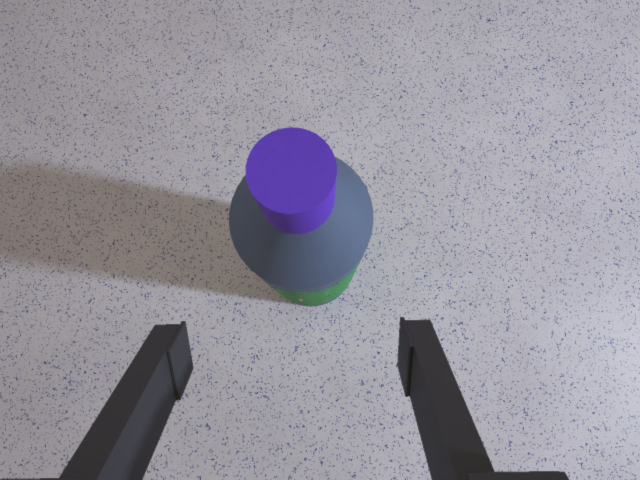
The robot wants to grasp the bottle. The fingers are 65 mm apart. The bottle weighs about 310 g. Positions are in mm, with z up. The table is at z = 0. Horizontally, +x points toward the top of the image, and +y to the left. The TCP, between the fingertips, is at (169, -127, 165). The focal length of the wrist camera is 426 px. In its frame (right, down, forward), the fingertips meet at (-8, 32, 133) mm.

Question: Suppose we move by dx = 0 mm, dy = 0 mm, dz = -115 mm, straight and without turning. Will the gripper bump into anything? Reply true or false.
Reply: false

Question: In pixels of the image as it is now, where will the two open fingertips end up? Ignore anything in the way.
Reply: (252, 338) and (365, 336)

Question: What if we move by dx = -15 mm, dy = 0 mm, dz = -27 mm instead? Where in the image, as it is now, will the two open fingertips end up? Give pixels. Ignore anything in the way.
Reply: (210, 384) and (387, 381)

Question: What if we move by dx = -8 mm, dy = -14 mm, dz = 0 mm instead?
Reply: (232, 370) and (443, 366)

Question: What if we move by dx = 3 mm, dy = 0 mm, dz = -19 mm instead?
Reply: (206, 334) and (388, 331)

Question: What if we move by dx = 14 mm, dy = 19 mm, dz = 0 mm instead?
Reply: (133, 299) and (336, 295)

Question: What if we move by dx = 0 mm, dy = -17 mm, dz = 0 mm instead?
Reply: (244, 344) and (453, 341)

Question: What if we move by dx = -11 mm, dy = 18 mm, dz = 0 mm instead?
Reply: (128, 380) and (339, 376)

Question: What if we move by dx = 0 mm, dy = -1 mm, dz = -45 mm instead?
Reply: (225, 341) and (381, 338)
